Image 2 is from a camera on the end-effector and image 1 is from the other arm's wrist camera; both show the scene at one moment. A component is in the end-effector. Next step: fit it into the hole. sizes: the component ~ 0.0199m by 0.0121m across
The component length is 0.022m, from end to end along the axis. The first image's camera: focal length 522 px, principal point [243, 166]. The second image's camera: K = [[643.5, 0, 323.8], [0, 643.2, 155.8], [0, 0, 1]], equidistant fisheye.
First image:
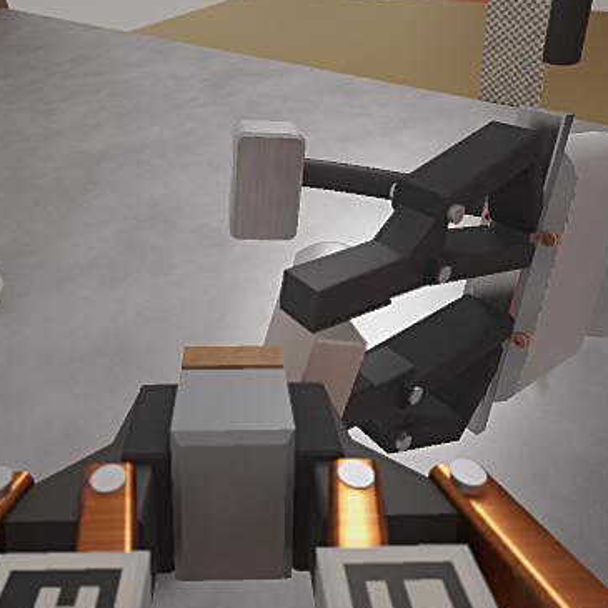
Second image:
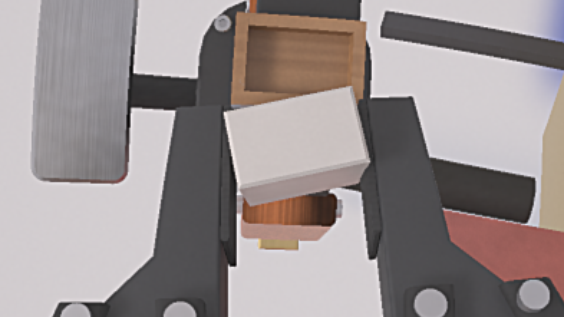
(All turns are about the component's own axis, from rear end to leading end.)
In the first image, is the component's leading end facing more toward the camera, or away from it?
toward

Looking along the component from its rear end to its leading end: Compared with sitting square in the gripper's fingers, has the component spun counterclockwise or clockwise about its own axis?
counterclockwise

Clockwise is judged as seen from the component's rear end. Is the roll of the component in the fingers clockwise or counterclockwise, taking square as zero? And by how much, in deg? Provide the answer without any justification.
9.2° counterclockwise
